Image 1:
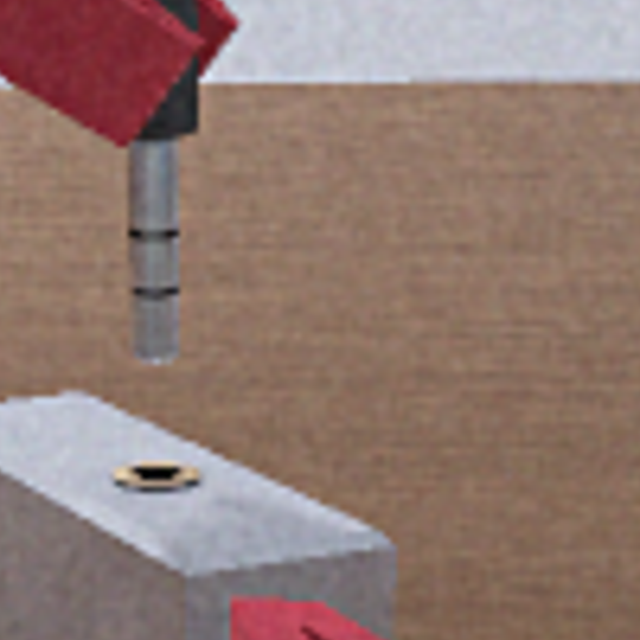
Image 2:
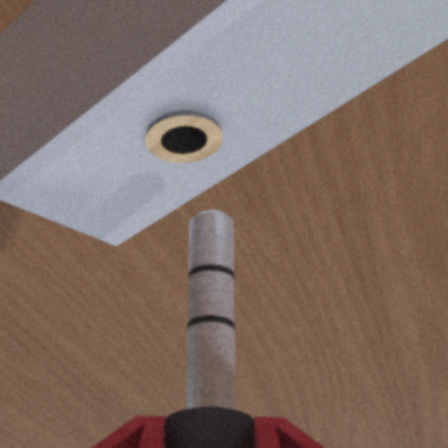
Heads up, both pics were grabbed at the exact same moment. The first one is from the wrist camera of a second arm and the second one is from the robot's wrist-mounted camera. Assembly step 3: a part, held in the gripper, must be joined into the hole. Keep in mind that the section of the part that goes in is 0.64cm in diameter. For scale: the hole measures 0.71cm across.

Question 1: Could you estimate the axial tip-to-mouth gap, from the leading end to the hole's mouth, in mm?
14.4

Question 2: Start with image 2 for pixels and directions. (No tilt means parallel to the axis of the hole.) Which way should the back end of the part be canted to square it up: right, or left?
It should be canted right.

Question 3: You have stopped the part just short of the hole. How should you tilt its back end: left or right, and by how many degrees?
Right, 5°

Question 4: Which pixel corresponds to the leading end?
(211, 218)

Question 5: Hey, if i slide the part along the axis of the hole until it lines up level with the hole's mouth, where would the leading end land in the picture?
(204, 134)

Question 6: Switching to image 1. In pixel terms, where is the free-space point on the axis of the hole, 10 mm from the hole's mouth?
(155, 397)

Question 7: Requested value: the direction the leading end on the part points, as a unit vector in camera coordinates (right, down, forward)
[0.04, 0.96, 0.27]

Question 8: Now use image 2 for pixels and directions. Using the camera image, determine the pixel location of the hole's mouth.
(184, 140)

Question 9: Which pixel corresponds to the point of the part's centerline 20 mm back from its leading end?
(210, 348)

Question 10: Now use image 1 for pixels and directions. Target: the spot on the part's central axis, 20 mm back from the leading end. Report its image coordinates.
(153, 207)

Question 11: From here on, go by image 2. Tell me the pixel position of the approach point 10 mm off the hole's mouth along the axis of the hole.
(188, 196)

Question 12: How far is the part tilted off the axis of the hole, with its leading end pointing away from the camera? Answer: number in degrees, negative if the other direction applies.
-1

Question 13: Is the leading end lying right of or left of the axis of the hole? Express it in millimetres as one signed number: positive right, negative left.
3.1

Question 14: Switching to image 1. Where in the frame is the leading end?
(155, 358)

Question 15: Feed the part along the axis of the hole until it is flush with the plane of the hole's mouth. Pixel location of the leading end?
(157, 466)

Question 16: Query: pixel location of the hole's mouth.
(156, 472)

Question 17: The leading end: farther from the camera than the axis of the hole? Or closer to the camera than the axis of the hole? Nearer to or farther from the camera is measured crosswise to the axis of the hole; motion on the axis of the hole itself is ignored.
Farther
